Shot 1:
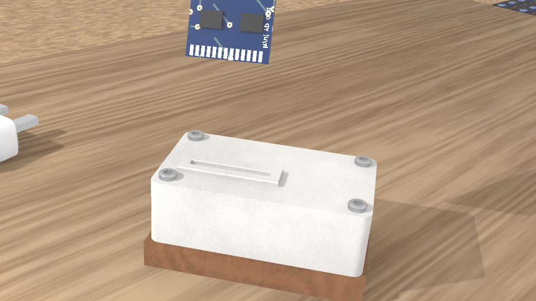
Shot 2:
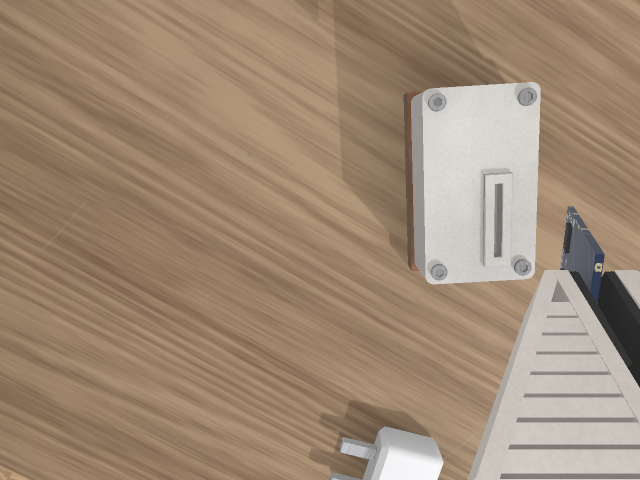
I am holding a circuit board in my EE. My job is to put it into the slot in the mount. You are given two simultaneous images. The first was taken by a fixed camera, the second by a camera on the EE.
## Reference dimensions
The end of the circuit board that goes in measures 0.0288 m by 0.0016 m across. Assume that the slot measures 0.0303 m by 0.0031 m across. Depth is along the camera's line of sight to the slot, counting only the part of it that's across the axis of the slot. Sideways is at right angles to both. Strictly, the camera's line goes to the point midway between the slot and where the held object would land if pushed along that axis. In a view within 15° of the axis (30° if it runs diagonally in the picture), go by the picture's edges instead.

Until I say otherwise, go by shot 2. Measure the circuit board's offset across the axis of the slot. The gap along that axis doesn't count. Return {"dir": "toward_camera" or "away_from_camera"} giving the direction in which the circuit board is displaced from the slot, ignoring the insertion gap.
{"dir": "away_from_camera"}
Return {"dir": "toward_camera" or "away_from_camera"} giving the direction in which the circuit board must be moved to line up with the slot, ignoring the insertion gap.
{"dir": "toward_camera"}
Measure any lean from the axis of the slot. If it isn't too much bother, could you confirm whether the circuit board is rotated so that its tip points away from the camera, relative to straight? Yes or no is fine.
Yes
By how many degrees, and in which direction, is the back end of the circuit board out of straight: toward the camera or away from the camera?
18.8°, toward the camera
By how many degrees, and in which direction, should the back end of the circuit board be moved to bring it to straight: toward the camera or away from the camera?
18.8°, away from the camera
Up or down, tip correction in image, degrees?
Down 11.7°
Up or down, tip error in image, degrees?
Up 11.7°
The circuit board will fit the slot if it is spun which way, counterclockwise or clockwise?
counterclockwise
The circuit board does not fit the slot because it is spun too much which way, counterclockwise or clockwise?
clockwise
